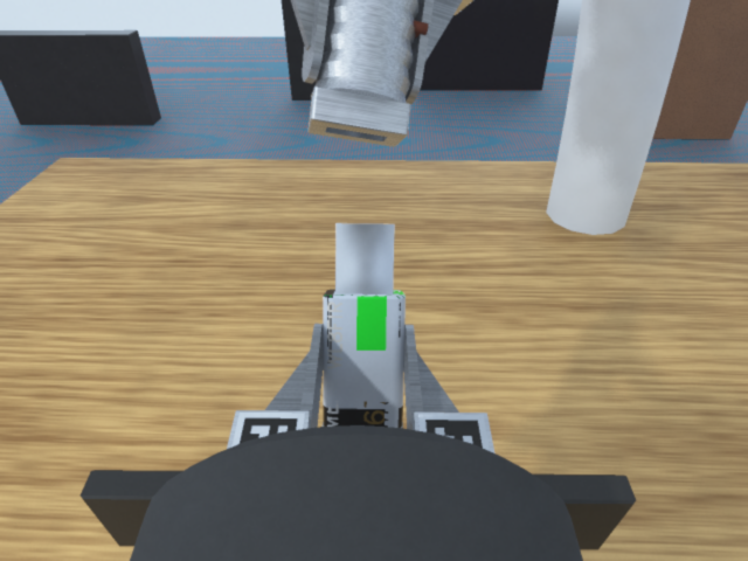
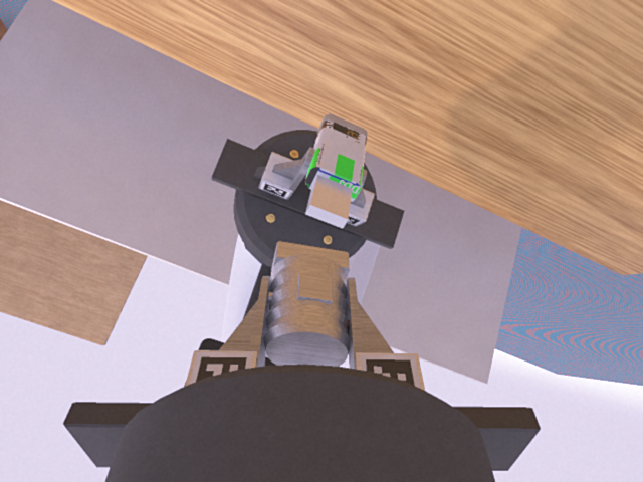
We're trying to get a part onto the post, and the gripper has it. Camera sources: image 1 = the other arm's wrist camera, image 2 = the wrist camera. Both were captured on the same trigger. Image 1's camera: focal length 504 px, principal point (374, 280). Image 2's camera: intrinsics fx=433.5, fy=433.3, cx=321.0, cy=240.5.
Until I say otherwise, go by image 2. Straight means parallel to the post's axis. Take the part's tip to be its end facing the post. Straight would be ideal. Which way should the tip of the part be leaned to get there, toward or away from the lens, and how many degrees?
Toward the lens, 5°
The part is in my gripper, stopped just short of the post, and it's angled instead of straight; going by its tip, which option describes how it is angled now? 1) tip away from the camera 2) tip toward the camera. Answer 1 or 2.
1
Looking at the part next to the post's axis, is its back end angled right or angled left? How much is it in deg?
right, 7°
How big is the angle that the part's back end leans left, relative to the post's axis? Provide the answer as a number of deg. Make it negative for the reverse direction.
-7
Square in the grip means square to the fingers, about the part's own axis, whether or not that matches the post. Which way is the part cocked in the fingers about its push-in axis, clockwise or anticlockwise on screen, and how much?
clockwise, 11°
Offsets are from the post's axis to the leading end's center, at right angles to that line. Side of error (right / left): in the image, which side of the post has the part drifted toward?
Left
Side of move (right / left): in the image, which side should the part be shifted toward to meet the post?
Right
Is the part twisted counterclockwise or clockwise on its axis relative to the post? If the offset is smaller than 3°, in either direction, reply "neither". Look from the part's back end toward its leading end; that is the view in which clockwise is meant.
counterclockwise
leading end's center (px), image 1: (356, 134)
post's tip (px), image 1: (365, 223)
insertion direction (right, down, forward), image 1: [-0.01, 0.99, 0.15]
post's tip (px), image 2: (326, 216)
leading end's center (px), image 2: (309, 261)
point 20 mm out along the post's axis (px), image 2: (319, 253)
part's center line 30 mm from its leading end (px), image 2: (307, 328)
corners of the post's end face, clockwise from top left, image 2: (310, 204), (348, 219), (342, 228), (305, 214)
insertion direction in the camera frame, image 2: [0.14, -0.71, 0.70]
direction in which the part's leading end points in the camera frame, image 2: [0.00, -0.66, 0.75]
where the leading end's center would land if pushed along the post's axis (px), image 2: (318, 216)
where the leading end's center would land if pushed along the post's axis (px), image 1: (355, 223)
